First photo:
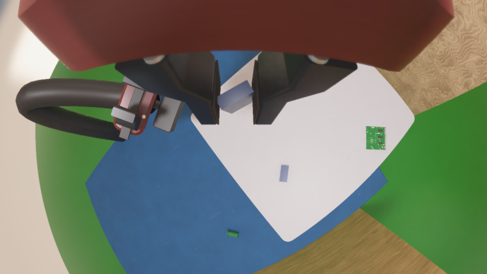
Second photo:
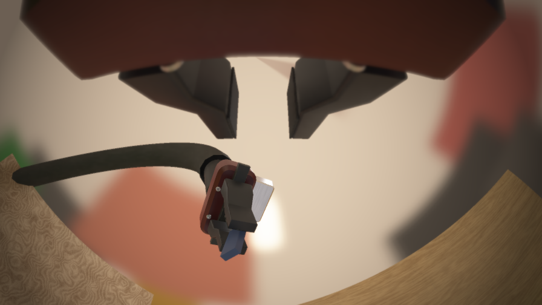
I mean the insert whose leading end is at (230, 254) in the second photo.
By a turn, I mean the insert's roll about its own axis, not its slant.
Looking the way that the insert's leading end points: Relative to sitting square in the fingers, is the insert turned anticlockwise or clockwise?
anticlockwise
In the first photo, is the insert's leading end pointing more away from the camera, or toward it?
away
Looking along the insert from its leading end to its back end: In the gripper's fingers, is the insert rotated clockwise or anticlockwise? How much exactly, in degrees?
29° clockwise
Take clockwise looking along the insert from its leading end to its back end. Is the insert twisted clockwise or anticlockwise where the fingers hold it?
clockwise
